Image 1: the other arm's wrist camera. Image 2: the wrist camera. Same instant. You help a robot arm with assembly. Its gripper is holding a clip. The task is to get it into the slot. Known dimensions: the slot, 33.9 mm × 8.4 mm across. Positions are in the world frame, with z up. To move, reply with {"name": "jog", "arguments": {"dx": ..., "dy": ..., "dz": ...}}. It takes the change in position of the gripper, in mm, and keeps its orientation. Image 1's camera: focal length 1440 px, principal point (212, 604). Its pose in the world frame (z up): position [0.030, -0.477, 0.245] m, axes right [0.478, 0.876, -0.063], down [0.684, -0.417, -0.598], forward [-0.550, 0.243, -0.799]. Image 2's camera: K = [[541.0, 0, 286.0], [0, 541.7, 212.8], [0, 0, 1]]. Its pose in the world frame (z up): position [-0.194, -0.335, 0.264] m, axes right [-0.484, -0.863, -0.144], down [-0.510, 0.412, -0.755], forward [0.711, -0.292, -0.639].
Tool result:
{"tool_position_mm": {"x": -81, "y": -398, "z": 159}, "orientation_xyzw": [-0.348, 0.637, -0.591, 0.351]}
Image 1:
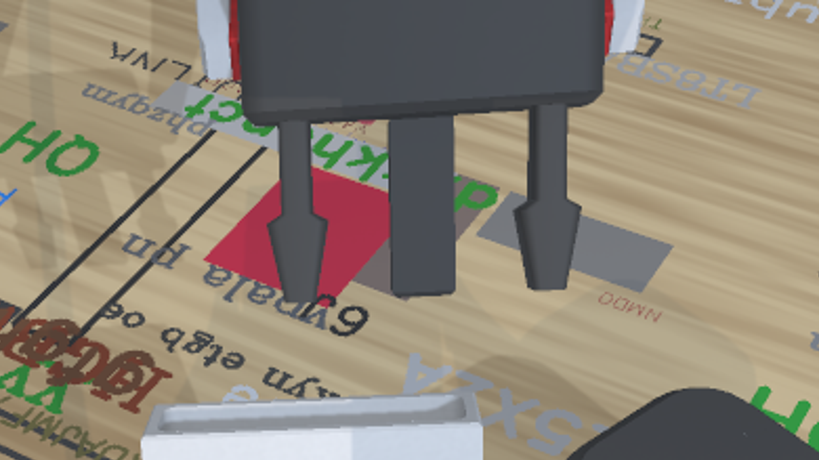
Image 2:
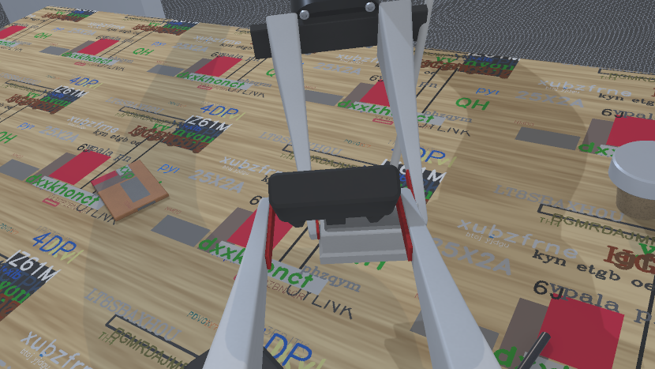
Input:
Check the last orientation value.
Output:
[-0.348, 0.637, -0.591, 0.351]
